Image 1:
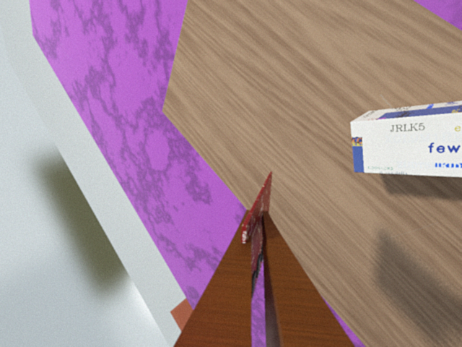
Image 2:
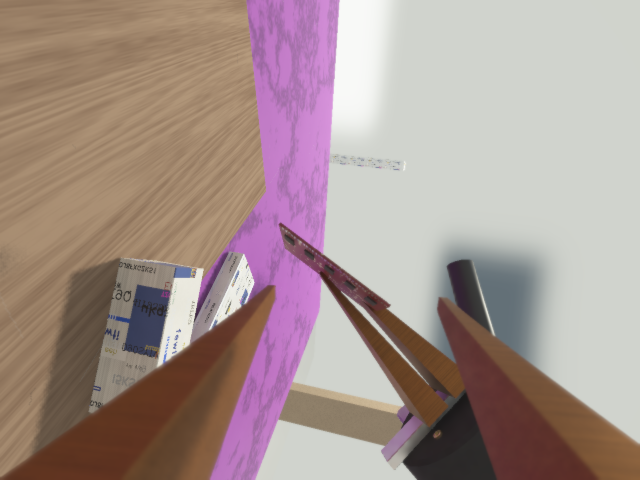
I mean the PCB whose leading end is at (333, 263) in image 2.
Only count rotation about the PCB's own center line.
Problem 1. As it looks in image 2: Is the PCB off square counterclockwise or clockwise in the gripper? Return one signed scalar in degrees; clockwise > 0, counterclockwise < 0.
-11
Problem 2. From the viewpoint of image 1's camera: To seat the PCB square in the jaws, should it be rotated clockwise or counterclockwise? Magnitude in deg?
counterclockwise, 11°
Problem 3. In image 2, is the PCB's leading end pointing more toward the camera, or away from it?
toward
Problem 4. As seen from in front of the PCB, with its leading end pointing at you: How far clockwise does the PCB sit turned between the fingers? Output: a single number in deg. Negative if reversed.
-11
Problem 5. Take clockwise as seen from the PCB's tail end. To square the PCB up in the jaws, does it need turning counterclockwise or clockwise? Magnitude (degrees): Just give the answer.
counterclockwise, 11°
